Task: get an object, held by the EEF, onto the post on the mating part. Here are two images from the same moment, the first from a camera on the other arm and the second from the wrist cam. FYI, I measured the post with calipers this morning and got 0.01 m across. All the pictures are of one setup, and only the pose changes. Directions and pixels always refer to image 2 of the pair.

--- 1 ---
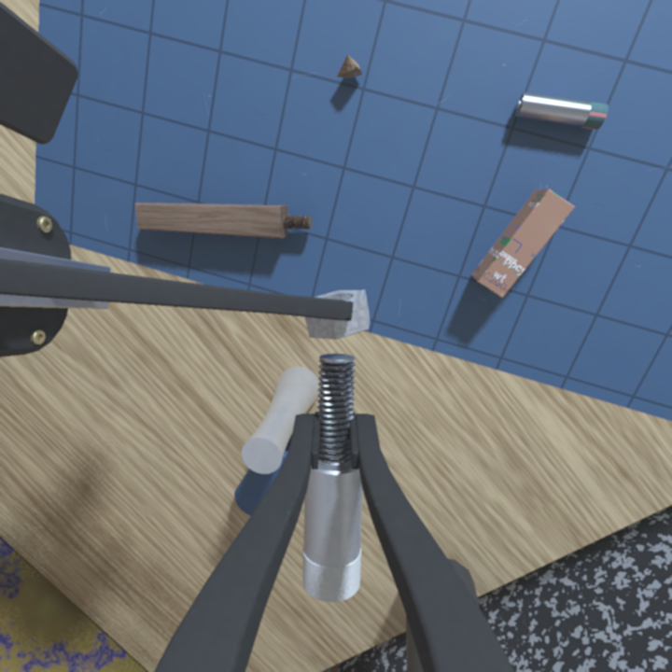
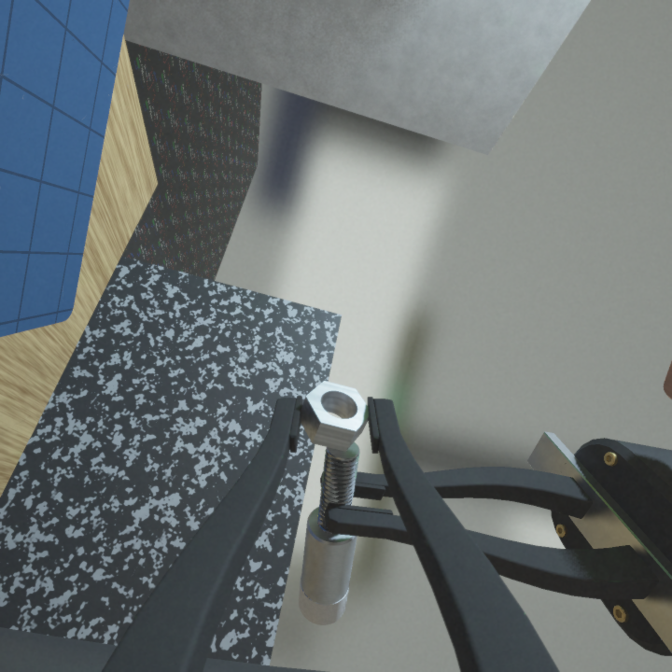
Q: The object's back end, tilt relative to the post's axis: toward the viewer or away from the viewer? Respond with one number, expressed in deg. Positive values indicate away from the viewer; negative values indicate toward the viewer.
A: -10
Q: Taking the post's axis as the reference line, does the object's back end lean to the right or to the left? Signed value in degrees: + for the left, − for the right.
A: -13

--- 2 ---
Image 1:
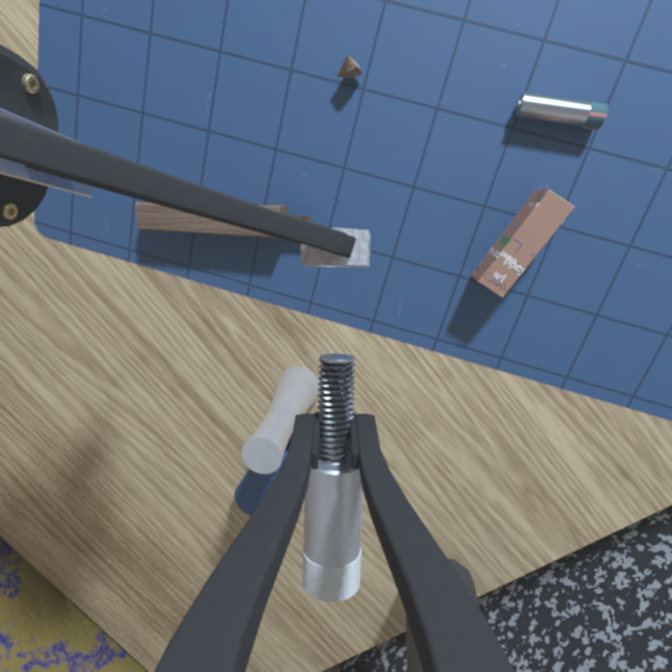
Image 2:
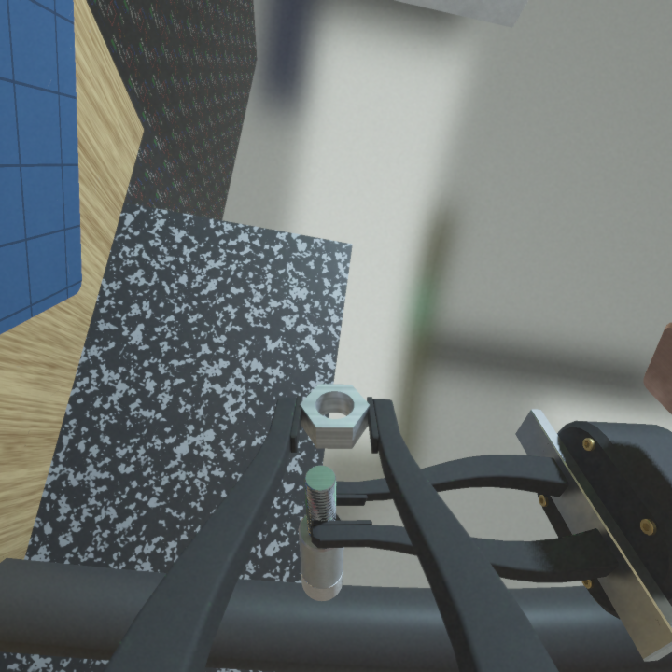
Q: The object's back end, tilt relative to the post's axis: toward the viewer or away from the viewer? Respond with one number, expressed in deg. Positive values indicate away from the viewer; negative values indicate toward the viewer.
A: 0
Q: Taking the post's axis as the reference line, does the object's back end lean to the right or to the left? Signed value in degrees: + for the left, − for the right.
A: 0
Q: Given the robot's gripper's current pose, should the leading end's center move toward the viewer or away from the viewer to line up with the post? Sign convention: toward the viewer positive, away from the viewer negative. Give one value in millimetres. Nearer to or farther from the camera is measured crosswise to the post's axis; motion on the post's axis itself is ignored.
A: -0.4

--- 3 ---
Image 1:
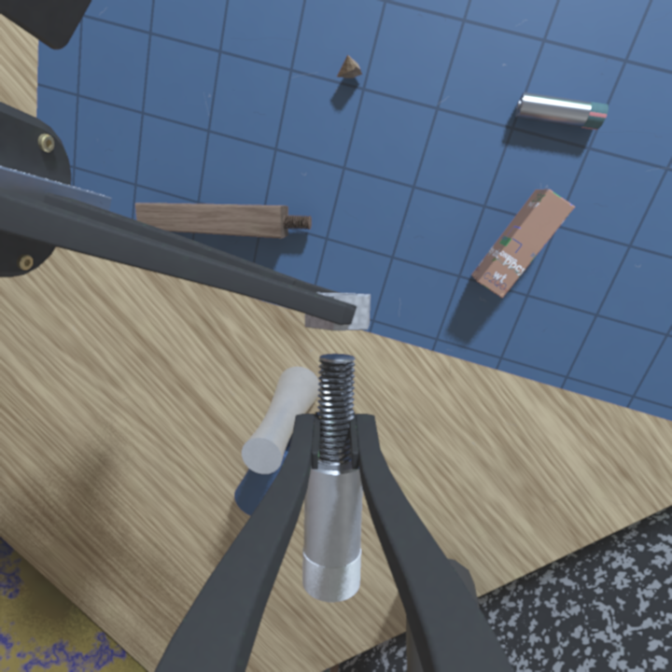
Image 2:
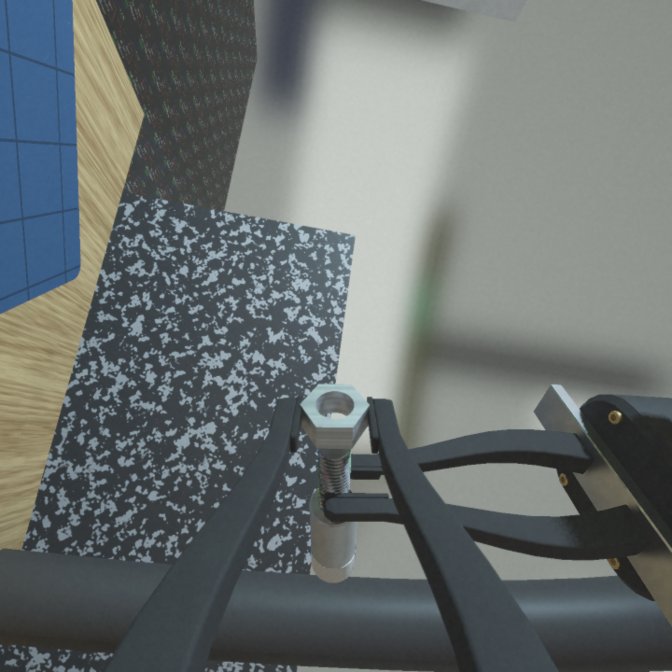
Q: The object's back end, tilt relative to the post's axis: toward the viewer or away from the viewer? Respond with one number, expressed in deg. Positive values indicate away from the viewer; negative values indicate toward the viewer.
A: 0
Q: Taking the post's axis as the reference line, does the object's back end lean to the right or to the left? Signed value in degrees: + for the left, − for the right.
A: 0
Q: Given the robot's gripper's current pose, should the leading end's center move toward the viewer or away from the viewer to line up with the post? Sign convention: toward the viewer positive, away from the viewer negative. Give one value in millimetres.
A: 0.0

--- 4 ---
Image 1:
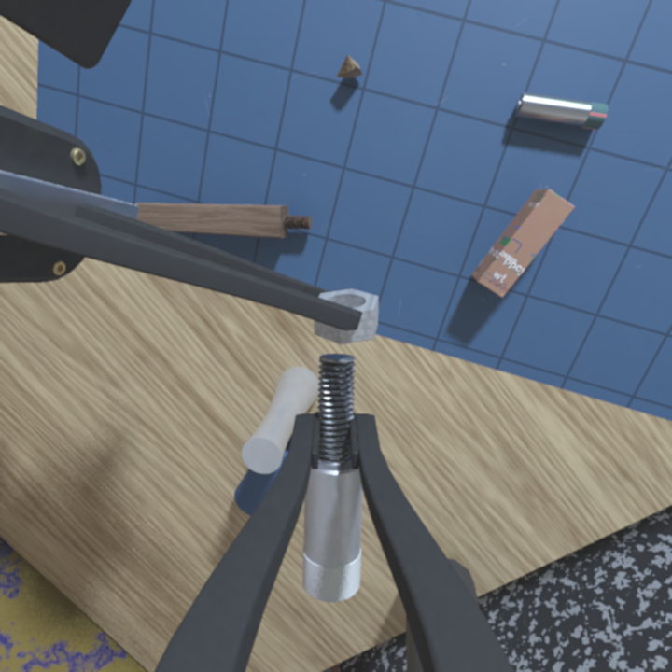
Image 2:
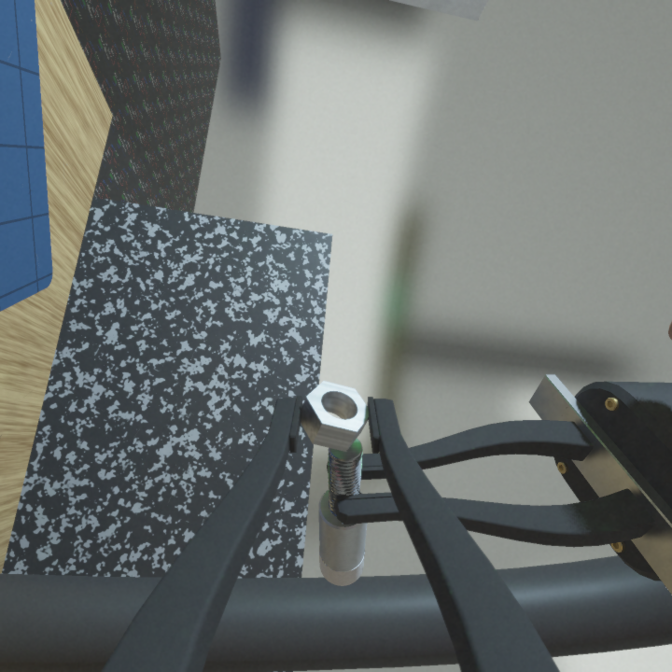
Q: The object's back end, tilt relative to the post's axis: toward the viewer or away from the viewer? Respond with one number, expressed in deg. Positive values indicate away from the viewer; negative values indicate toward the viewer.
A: 1
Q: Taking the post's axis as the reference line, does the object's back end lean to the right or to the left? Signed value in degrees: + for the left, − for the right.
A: -18
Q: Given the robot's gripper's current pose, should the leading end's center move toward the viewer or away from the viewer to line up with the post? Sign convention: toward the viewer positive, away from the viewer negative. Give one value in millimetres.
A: 1.6
